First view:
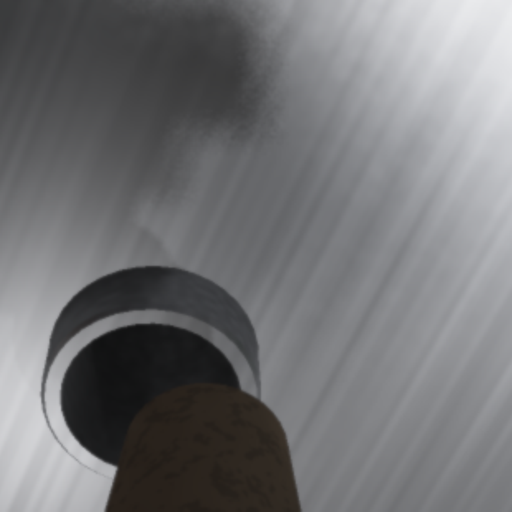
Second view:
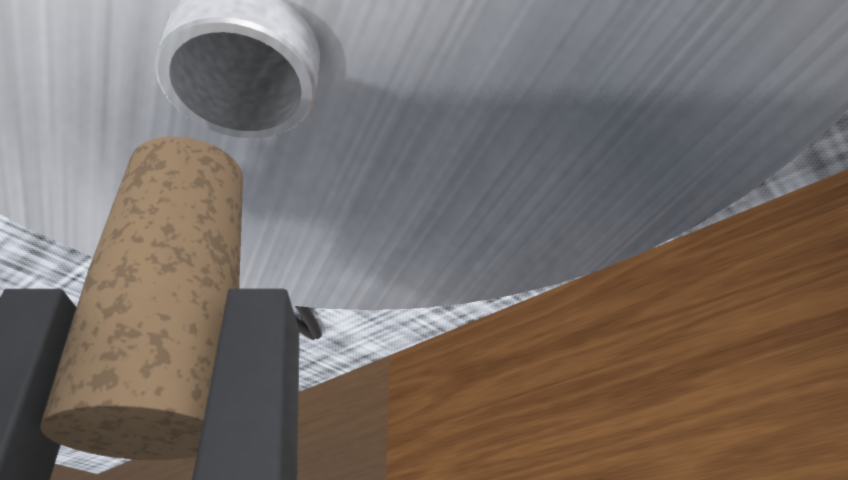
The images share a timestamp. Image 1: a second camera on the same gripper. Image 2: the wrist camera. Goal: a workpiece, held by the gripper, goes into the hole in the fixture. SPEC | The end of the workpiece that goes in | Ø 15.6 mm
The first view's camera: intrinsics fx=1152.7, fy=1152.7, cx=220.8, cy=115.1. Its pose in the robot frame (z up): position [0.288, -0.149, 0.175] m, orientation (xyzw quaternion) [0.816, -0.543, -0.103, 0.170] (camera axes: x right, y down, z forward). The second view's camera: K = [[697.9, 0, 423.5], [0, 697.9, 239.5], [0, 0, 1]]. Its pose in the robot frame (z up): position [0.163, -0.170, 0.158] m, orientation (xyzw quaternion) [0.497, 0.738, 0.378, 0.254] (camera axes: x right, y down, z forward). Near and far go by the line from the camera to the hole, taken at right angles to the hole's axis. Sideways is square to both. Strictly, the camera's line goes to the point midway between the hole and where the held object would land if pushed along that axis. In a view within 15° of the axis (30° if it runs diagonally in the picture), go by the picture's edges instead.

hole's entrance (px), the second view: [236, 85]
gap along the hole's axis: 12 mm
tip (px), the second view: [187, 172]
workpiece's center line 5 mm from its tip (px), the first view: [204, 494]
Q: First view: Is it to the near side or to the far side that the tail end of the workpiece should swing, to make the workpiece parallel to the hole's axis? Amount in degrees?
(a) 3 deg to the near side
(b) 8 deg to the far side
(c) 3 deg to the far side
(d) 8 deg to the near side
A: c
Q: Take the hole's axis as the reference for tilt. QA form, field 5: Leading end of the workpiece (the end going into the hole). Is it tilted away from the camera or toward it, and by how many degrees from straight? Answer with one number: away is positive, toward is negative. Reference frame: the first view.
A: 3°
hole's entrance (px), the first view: [151, 400]
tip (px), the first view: [206, 453]
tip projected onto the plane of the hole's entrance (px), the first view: [205, 367]
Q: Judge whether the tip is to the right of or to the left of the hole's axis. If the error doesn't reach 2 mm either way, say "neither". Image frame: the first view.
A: right
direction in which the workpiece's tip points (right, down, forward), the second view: [-0.03, -0.84, 0.54]
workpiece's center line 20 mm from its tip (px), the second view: [158, 322]
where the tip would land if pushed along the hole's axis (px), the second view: [205, 106]
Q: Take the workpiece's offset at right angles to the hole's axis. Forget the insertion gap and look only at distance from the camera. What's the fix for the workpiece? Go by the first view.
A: Move it away from the camera.
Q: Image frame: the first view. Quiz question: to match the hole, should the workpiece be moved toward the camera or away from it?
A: Away from it
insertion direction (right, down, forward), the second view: [0.00, -0.81, 0.59]
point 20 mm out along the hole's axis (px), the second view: [207, 209]
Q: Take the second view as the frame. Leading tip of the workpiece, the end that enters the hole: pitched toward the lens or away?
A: Toward the lens
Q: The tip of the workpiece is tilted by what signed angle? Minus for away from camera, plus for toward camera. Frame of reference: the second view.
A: +2°
